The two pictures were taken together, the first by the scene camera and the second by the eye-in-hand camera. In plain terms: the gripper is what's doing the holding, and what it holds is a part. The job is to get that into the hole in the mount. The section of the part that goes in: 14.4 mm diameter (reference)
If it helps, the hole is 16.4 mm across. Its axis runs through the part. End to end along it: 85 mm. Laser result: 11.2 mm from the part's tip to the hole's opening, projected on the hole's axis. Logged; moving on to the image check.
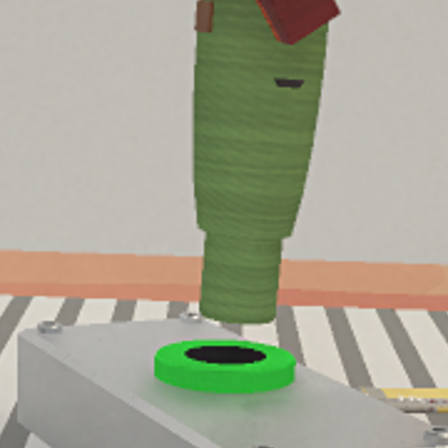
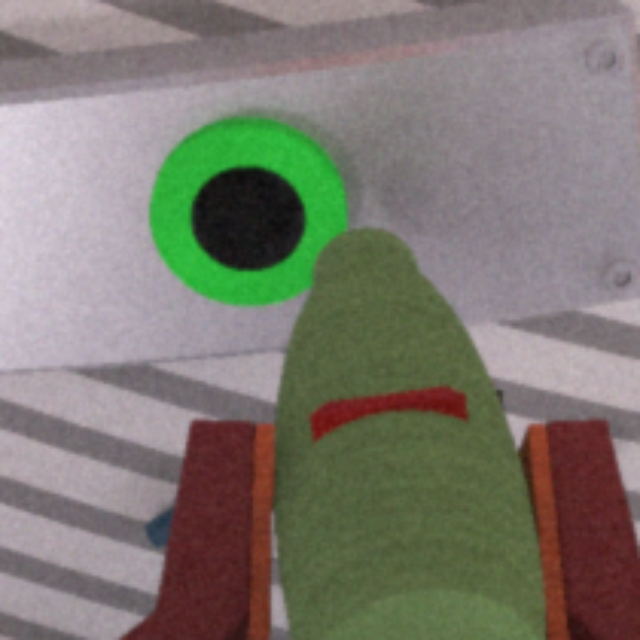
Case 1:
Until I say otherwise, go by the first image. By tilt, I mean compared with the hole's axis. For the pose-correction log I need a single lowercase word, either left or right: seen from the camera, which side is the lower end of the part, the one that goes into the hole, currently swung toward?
left

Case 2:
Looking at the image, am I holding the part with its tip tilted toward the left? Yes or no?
Yes

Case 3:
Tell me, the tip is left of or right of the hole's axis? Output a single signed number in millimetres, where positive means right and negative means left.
1.9

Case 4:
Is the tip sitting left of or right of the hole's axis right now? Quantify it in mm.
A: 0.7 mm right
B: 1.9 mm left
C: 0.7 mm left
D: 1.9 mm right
D

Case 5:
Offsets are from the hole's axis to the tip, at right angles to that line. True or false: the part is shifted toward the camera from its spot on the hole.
True

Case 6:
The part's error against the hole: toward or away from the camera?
Toward
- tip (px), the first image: [236, 316]
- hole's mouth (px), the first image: [225, 354]
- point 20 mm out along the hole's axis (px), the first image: [229, 255]
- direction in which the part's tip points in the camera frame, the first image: [-0.09, 0.97, 0.25]
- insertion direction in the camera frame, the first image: [-0.04, 0.96, 0.26]
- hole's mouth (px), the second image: [247, 219]
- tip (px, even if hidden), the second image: [365, 275]
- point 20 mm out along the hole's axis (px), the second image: [242, 277]
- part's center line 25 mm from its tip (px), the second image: [377, 352]
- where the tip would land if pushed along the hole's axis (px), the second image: [361, 243]
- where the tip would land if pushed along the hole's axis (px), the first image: [234, 374]
